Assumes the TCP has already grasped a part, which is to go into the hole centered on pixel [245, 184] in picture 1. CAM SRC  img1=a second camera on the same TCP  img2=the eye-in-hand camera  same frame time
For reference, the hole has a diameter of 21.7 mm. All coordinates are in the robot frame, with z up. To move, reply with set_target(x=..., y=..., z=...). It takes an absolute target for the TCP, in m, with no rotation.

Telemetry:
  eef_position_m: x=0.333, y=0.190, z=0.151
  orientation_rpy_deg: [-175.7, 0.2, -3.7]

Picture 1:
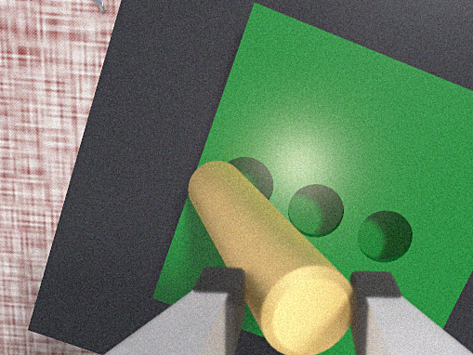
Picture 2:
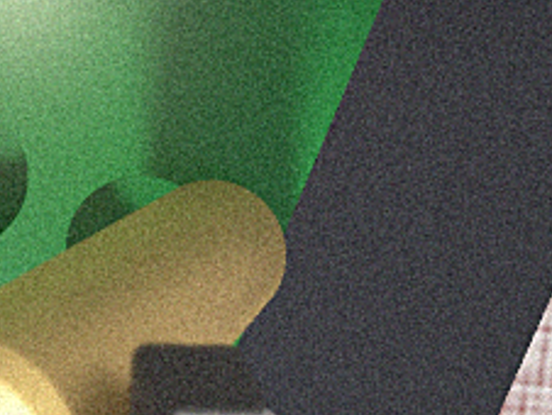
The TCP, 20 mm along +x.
set_target(x=0.353, y=0.190, z=0.151)
